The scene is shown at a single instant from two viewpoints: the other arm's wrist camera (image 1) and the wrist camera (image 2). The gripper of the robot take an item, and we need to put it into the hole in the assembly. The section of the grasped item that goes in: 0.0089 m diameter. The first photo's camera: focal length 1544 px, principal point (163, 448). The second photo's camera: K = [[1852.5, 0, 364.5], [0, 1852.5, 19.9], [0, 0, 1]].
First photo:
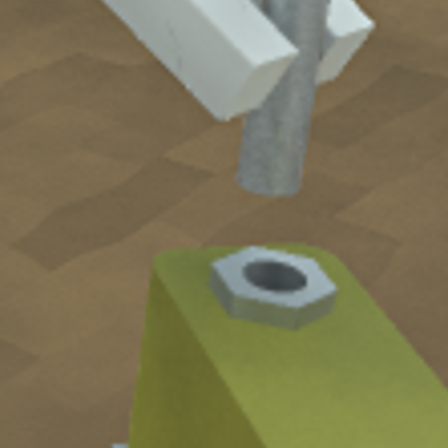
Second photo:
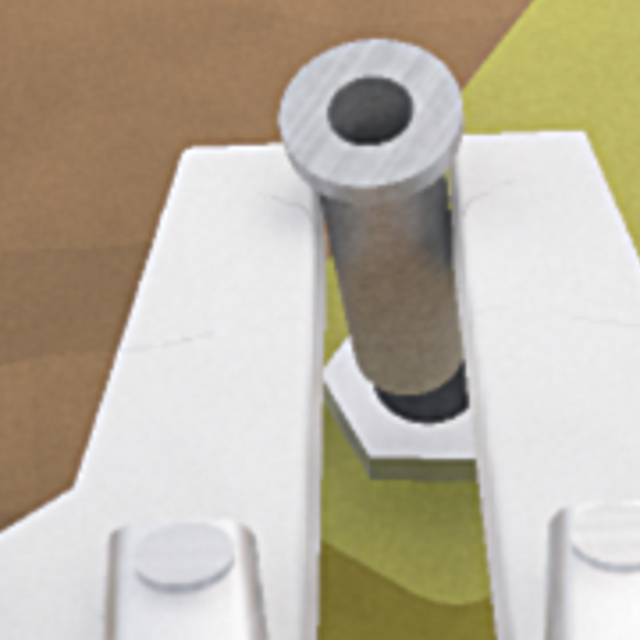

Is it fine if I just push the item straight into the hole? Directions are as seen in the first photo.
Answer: Not yet. Swing the item's back end 6 deg toward the camera, pivoting on its tip. Move the item 3 mm right and 4 mm toward the camera. Then slide it straight in.
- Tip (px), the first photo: (267, 185)
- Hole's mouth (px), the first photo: (274, 276)
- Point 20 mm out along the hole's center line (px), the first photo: (299, 144)
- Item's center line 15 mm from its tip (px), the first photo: (284, 78)
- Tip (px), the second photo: (409, 343)
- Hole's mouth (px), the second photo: (427, 376)
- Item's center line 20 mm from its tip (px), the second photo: (385, 200)
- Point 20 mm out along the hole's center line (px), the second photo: (427, 230)
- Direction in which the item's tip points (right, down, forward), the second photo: [0.10, 0.64, 0.76]
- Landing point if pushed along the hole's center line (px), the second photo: (410, 425)
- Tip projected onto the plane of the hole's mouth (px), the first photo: (254, 260)
